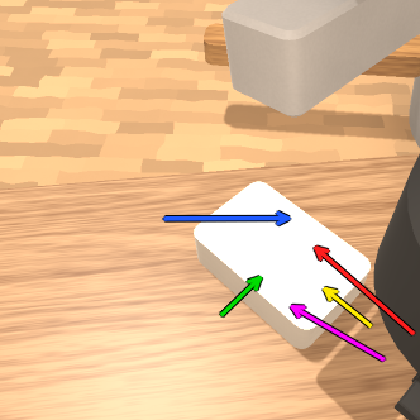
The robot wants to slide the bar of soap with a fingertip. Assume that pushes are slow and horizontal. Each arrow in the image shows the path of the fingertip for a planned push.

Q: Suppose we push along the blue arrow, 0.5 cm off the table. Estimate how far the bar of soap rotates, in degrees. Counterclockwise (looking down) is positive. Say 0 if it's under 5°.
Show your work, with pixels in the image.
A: The push goes from (165, 218) to (288, 218).
In the image, it goes mostly right.
The center of mass is at (278, 260). Projected to the push's height, it's at (278, 266).
The push's line passes above the center of mass.
Pushing right, above the center of mass, turns it clockwise.
Answer: -29
